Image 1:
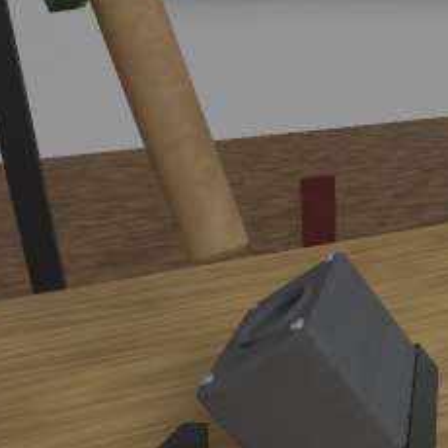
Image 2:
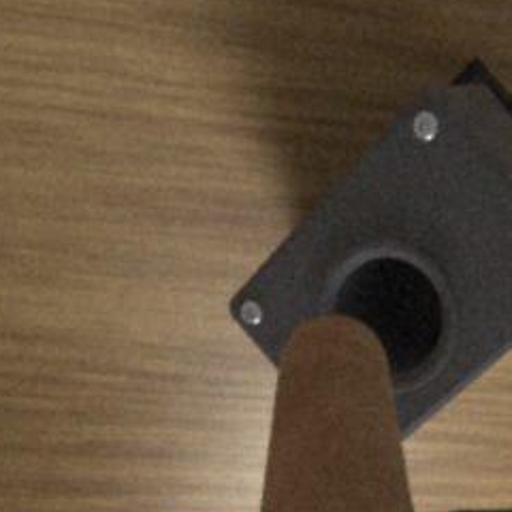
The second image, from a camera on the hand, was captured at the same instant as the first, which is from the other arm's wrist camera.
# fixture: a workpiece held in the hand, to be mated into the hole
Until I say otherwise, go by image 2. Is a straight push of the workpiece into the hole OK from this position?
Not yet. Tilt the workpiece's back end 19° left and 3° up in the image, pivoting on its tip. Shift the workpiece 3 mm right and 4 mm up in the image. Then guide it straight in.
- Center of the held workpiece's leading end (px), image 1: (220, 255)
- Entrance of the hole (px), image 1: (271, 312)
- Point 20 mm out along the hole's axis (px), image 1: (234, 266)
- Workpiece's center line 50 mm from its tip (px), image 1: (164, 103)
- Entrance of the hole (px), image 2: (385, 319)
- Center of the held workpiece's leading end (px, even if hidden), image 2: (333, 368)
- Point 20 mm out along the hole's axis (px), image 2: (356, 340)
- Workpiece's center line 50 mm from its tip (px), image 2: (335, 468)
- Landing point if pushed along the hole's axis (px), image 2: (373, 339)
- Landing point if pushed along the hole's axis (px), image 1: (270, 317)
